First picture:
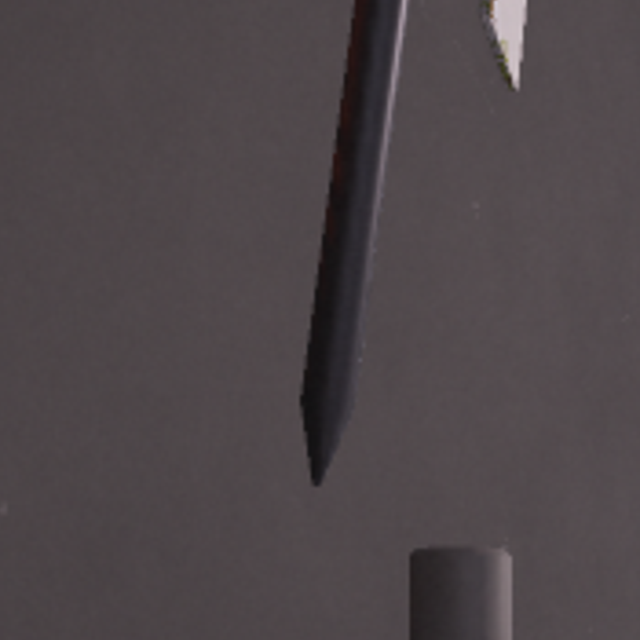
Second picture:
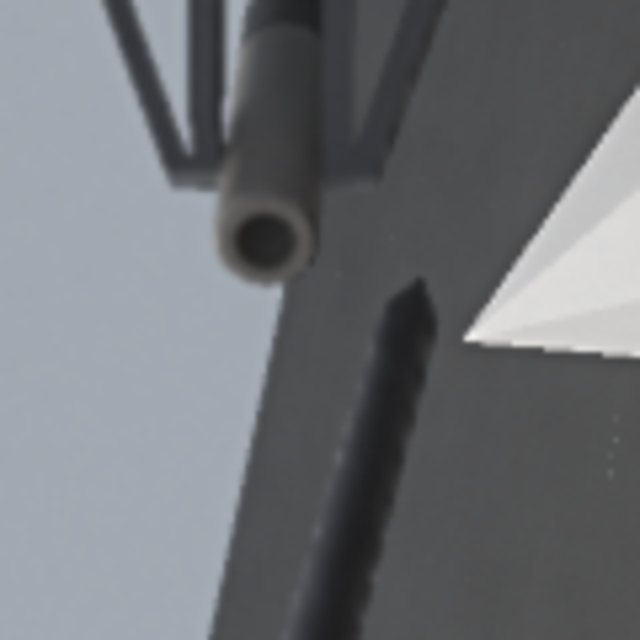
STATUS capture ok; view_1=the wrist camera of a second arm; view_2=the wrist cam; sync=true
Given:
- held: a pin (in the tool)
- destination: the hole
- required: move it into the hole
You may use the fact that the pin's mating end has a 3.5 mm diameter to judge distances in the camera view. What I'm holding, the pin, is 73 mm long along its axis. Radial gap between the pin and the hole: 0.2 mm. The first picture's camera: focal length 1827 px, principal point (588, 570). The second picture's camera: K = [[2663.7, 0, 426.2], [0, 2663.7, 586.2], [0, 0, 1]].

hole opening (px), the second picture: (265, 241)
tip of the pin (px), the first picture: (316, 486)
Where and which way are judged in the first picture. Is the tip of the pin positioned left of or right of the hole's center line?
left
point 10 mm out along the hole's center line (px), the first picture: (461, 392)
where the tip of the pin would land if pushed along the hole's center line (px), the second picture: (420, 248)
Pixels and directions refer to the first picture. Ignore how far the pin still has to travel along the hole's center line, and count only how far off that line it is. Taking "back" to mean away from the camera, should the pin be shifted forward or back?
forward
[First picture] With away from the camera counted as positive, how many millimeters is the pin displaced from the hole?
1.5 mm
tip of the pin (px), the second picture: (420, 280)
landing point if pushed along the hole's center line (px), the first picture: (316, 550)
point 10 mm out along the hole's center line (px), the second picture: (256, 321)
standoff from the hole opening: 4.0 mm
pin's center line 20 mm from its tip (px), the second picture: (371, 457)
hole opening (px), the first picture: (461, 549)
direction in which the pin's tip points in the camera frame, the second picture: [0.12, -0.56, 0.82]
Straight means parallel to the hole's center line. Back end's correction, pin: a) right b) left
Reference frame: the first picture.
b
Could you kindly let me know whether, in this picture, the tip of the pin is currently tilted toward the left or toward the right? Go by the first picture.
The tip is tilted toward the left.
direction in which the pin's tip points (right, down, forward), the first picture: [-0.13, 0.99, -0.06]
